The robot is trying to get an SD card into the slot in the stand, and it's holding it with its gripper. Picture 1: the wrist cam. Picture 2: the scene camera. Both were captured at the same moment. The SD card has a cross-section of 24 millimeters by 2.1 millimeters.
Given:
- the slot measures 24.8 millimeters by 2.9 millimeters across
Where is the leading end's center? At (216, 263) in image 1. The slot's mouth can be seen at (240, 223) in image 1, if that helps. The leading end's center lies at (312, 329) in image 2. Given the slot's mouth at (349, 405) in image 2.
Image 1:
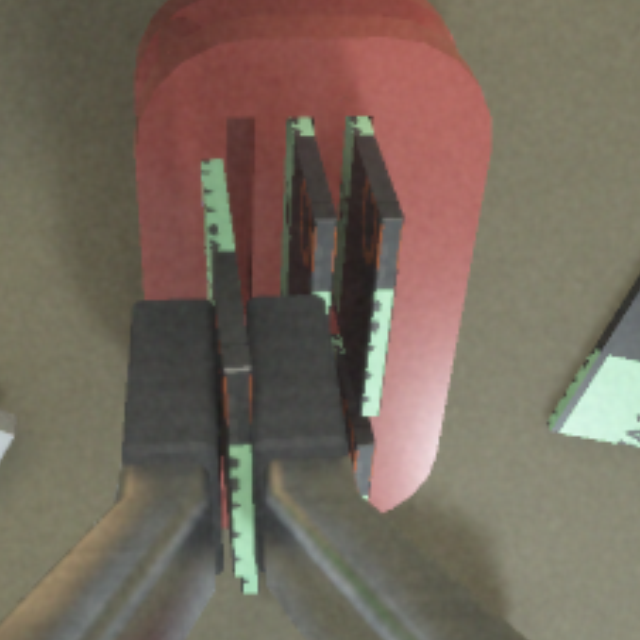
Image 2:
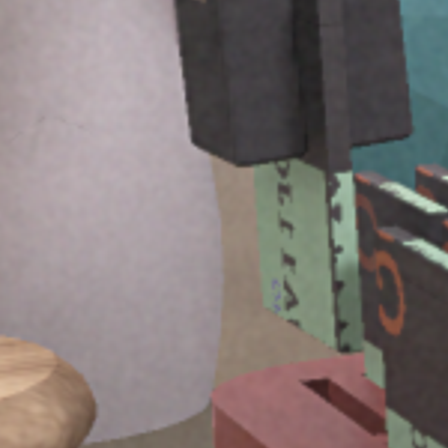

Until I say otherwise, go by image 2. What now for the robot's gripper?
Shift the SD card 3 mm right and 1 mm away from the camera. Then slide it straight in.
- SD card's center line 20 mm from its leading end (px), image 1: (230, 388)
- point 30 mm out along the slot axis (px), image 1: (266, 404)
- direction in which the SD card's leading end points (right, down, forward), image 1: [-0.13, -0.67, 0.73]
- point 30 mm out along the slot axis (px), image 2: (327, 80)
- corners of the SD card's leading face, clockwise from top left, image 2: (263, 308), (284, 305), (364, 352), (341, 355)
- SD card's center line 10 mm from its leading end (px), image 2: (304, 221)
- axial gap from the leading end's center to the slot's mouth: 8 mm
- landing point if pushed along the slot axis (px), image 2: (317, 410)
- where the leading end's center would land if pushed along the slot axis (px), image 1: (212, 224)
